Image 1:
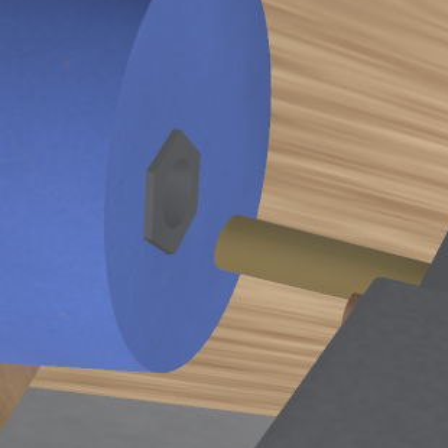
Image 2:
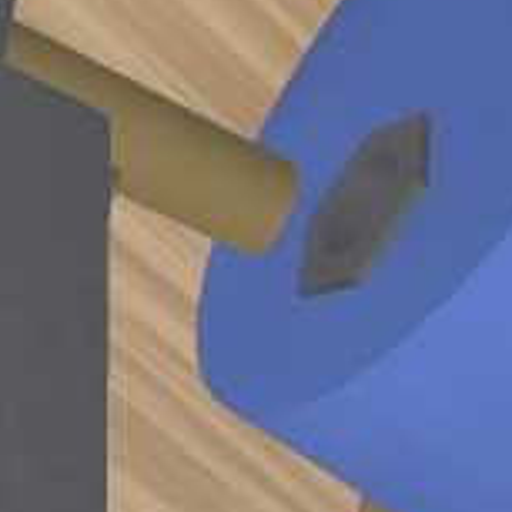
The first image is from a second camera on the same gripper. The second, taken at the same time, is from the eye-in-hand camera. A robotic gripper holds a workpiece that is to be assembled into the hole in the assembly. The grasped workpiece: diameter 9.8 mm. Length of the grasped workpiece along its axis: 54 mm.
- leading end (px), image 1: (230,241)
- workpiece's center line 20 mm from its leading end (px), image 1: (352,271)
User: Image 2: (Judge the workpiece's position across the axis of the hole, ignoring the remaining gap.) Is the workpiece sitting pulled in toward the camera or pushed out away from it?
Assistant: Pulled in toward the camera, 7.9 mm.
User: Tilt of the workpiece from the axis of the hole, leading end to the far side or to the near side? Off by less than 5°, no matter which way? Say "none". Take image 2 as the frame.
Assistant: far side
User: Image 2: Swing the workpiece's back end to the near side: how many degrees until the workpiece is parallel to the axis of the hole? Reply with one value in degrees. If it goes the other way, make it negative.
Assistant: -9
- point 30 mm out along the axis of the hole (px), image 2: (125,40)
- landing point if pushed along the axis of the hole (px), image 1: (155,233)
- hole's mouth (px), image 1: (177,193)
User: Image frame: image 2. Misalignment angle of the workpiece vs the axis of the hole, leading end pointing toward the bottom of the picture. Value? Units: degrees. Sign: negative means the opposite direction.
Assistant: -6
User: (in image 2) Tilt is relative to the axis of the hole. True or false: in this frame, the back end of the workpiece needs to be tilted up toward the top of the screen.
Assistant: True
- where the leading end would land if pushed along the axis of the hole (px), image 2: (353,265)
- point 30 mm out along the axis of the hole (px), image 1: (364,219)
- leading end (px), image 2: (267,207)
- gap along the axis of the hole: 10.7 mm
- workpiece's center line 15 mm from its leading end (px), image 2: (137,142)
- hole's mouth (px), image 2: (359,201)
